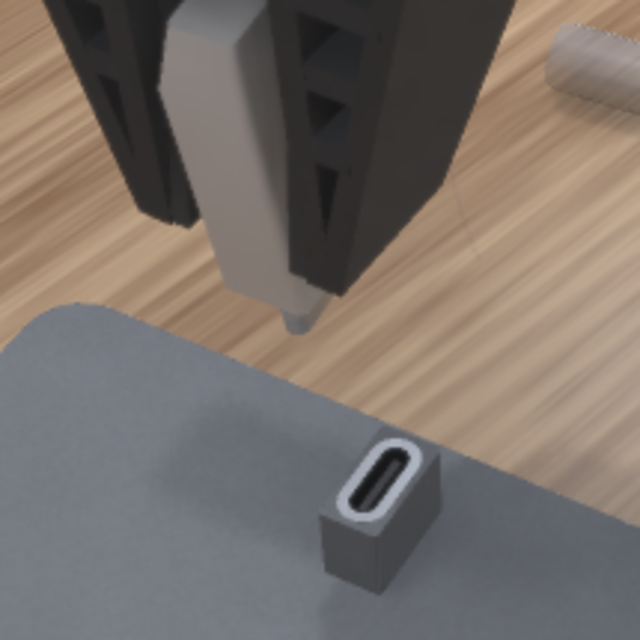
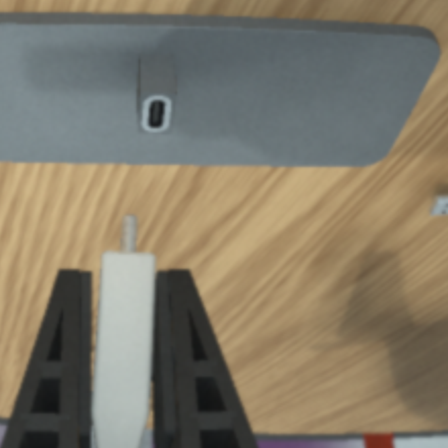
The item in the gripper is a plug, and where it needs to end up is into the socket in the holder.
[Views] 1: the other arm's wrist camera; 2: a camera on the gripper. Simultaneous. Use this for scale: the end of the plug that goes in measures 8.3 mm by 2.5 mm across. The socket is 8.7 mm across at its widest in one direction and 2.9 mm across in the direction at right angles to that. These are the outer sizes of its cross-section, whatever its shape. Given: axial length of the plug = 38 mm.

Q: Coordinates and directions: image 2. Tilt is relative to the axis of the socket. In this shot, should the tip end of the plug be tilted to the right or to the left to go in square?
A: It should be tilted to the left.

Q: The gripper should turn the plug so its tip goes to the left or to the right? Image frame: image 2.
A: So the tip goes to the left.

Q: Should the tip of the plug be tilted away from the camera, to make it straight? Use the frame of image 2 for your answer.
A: Yes

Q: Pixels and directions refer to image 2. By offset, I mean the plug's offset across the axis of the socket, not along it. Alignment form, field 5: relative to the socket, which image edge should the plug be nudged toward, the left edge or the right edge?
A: Right edge
